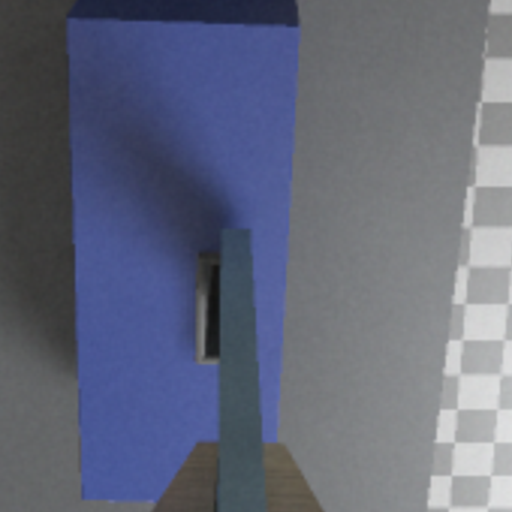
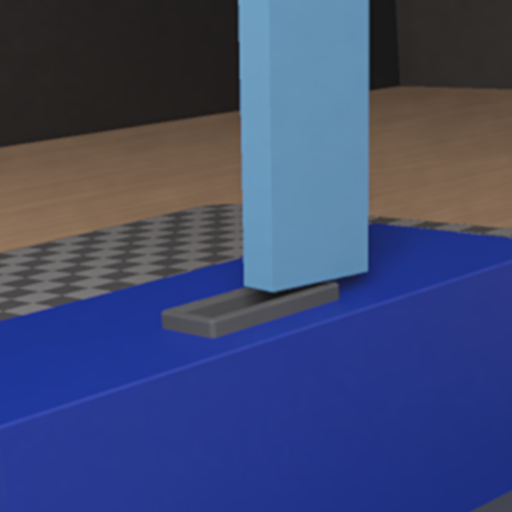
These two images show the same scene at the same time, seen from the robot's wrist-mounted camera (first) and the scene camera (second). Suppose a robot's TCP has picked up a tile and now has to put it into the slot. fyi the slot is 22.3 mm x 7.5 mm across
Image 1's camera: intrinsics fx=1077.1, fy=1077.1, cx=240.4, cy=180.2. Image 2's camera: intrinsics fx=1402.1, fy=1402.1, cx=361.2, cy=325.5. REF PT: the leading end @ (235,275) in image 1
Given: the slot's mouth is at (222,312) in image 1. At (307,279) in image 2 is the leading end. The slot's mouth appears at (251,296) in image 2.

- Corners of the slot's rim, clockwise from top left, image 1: (206,265), (242,267), (239,358), (204,357)
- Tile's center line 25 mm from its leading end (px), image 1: (236,331)
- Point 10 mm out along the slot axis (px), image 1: (221,337)
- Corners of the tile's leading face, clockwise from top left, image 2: (244,287), (339,267), (367,272), (272,292)
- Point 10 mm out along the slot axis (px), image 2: (246,230)
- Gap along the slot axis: 1 mm
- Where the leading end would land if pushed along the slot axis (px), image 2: (308,284)
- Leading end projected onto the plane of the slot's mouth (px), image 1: (235,273)
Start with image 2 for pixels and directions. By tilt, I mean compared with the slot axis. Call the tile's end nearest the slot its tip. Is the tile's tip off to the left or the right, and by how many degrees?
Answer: The left, 3.6°
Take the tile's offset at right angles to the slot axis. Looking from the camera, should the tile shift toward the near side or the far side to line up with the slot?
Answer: Near side
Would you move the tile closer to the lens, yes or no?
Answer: Yes
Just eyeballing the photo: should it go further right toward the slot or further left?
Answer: It should go further left.
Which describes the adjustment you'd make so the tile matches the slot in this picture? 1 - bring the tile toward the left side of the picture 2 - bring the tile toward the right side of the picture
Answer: 1
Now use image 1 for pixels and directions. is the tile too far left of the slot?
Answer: no
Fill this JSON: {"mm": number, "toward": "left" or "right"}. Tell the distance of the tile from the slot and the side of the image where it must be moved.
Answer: {"mm": 2, "toward": "left"}
